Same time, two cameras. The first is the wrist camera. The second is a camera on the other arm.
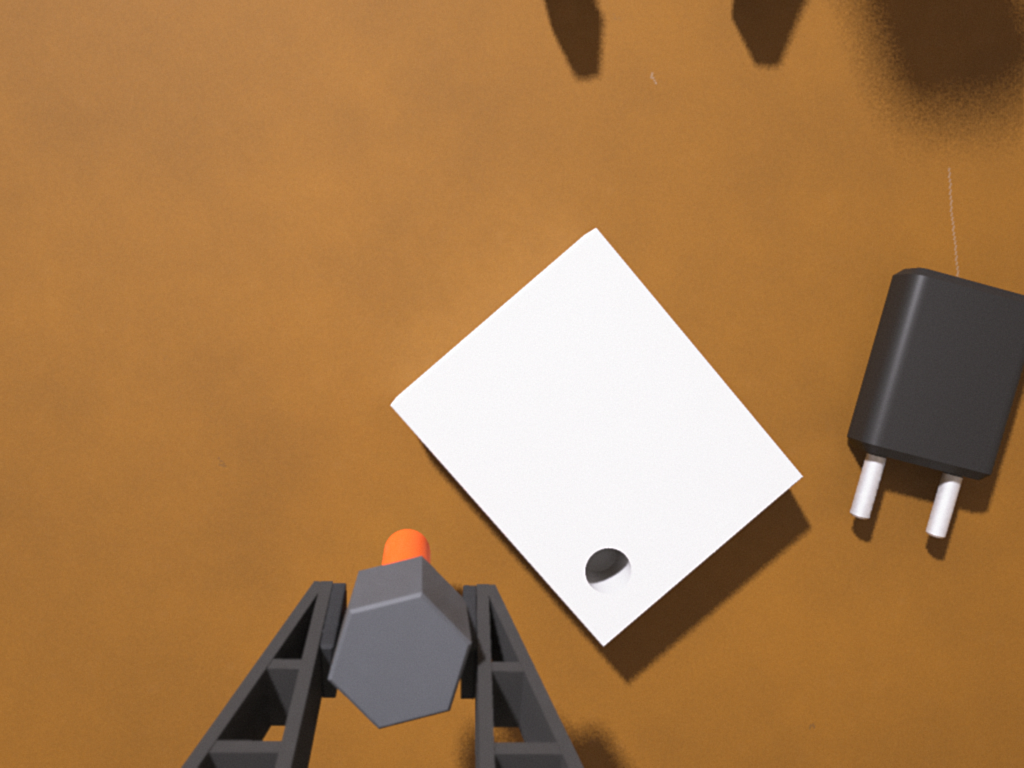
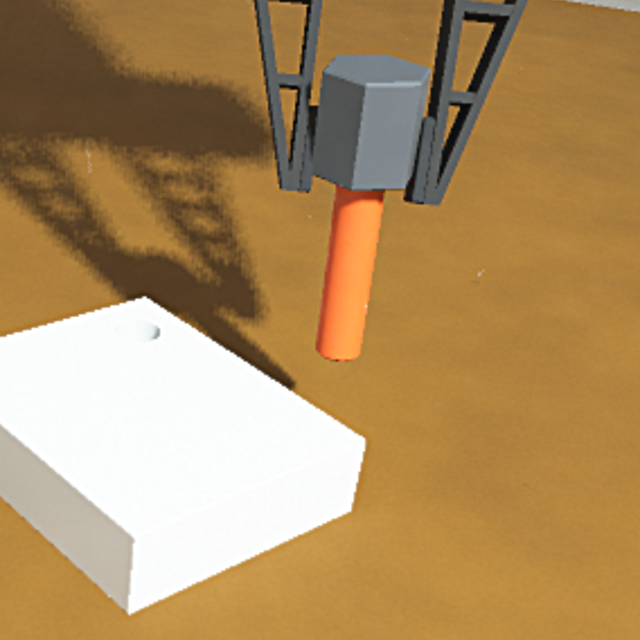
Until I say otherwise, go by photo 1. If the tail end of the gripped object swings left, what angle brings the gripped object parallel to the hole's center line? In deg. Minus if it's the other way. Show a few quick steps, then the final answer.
Tip at (407, 550)
50 mm back along its center line: (401, 636)
If it were straight, that would be at (387, 636)
The difference has a component of 13.7 px right
At about 6.4 px/mm, that's 13.7 / 6.4 = 2.1 mm
Its tail end leans asin(2.1 / 50) = 2° that way, so its tip points left
Answer: 2
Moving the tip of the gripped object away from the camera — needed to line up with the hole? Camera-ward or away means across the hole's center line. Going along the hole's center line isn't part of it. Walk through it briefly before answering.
Photo 1: tip at (407, 550), hole at (608, 570)
Photo 2: tip at (337, 351), hole at (138, 330)
Let g be the gap along the axis, d the offset away from photo 1's camera, and s the offset to the right in photo 1
s ≈ -41.8 mm
In photo 1 it looks -23.8 mm out along the axis: 0.32 g + 0.9 d + 0.3 s = -23.8
In photo 2 it looks -0.9 mm out along the axis: 0.88 g + 0.46 d - 0.08 s = -0.9
Solving: g = 2.1 mm, d = -13.3 mm
Answer: Yes
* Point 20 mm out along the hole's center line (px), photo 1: (624, 600)
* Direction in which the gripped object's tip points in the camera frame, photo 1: [-0.10, -0.08, 0.99]
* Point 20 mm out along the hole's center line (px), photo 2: (144, 246)
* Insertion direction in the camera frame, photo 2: [-0.09, 0.80, 0.59]
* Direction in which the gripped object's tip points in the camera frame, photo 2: [-0.05, 0.81, 0.59]
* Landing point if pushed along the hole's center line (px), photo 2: (335, 361)
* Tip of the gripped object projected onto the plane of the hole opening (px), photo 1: (408, 547)
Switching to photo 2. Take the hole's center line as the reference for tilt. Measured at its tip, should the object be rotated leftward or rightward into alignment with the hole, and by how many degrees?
Leftward, 2°
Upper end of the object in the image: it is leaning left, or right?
left
